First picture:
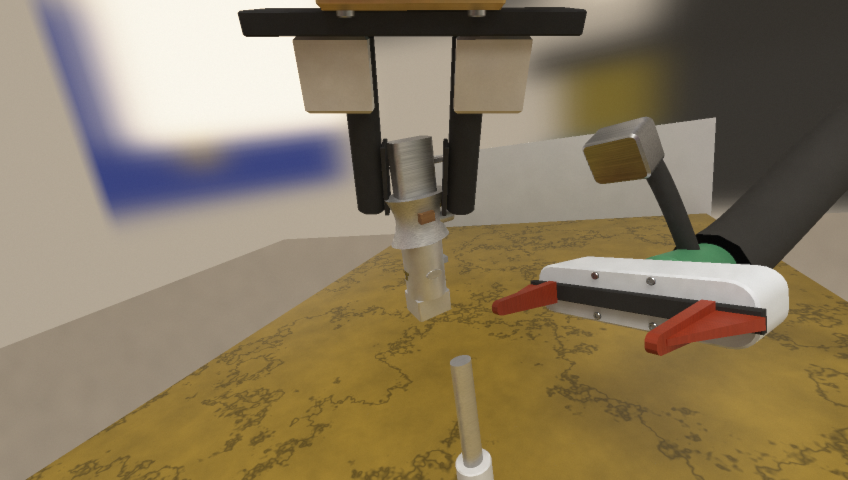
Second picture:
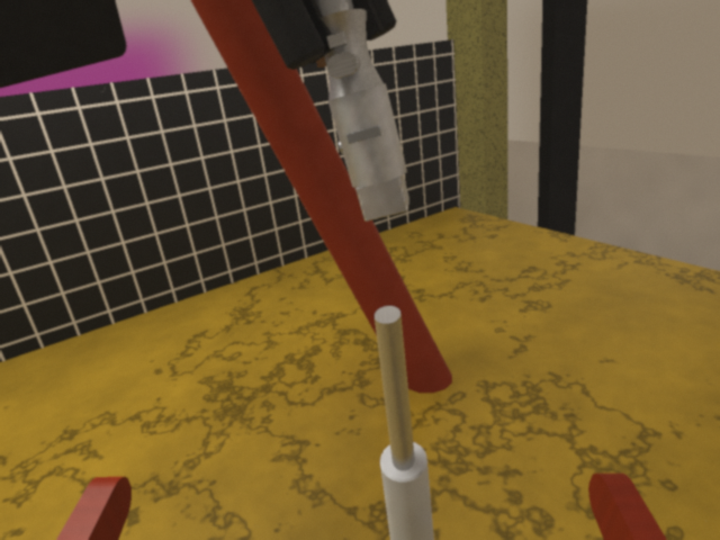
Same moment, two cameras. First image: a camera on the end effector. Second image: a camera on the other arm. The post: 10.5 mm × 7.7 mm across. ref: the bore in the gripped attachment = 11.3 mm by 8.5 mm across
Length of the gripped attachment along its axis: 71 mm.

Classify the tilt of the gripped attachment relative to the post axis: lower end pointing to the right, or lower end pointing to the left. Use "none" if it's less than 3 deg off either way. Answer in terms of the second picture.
right

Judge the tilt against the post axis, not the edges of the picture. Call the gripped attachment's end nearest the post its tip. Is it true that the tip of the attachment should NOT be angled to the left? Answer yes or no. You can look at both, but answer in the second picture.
no

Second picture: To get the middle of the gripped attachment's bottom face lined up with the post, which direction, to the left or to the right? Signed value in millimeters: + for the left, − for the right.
+3.3

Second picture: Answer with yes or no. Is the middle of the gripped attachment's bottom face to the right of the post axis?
yes

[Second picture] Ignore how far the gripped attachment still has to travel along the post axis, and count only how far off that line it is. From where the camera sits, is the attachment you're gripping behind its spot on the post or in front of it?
Behind

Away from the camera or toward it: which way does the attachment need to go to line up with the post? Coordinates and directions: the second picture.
toward

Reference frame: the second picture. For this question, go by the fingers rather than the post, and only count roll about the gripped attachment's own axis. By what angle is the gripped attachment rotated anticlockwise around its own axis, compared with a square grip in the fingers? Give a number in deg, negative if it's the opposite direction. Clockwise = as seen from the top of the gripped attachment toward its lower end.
+31

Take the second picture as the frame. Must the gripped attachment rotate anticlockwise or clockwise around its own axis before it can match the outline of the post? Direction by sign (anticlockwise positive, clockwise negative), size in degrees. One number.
+1

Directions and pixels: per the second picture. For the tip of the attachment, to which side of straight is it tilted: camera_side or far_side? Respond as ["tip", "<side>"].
["tip", "camera_side"]

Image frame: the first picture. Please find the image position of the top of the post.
(460, 360)

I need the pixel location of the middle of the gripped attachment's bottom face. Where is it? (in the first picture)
(429, 309)

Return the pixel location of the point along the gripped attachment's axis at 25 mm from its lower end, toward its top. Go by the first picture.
(422, 256)

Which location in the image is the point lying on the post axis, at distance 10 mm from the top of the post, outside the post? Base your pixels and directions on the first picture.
(457, 340)

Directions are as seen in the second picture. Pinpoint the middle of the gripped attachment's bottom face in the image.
(387, 209)

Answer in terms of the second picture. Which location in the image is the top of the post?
(387, 314)

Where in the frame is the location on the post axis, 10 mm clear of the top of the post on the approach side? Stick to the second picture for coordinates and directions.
(384, 283)

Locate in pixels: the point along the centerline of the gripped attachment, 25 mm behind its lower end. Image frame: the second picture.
(364, 122)

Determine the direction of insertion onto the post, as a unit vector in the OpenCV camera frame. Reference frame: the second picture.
[0.12, 0.91, 0.39]

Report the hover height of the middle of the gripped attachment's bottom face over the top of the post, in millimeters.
28.2

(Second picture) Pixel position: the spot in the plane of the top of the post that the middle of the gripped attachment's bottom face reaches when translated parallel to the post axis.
(396, 297)

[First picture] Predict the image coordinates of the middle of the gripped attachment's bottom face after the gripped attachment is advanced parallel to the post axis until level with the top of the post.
(437, 367)
